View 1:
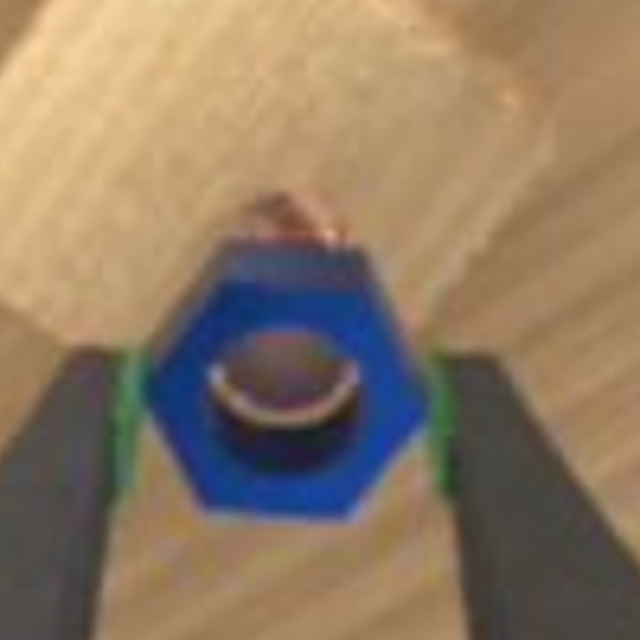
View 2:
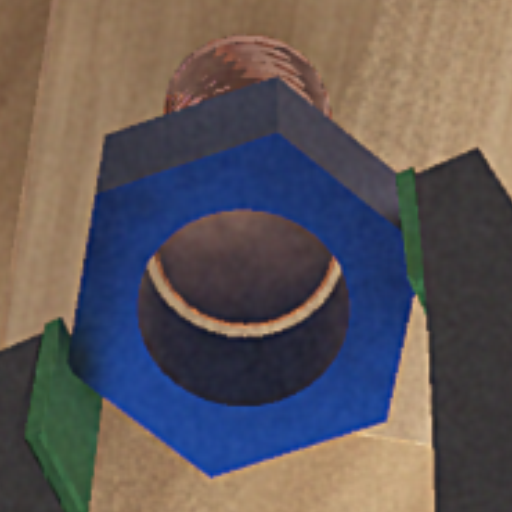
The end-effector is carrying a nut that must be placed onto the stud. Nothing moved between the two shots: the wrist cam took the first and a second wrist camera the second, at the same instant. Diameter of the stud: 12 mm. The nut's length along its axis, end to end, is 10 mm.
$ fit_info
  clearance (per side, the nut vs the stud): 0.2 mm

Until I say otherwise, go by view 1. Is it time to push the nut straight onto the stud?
Yes. It's lined up and straight, so slide it straight on.
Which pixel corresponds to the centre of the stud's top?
[284, 351]
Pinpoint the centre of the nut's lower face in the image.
[283, 353]
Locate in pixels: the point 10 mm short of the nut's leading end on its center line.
[283, 403]
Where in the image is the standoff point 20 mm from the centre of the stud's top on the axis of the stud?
[282, 457]
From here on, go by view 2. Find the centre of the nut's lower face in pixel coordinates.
[244, 243]
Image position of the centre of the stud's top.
[245, 243]
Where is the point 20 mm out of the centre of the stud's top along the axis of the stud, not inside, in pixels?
[243, 381]
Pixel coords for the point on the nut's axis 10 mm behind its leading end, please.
[243, 308]
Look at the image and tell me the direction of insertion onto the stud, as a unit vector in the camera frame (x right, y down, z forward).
[0.01, -0.39, 0.92]
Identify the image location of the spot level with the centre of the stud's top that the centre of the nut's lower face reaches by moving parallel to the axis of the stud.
[244, 242]
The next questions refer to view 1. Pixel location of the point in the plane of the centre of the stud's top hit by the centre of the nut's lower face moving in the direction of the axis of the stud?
[284, 352]
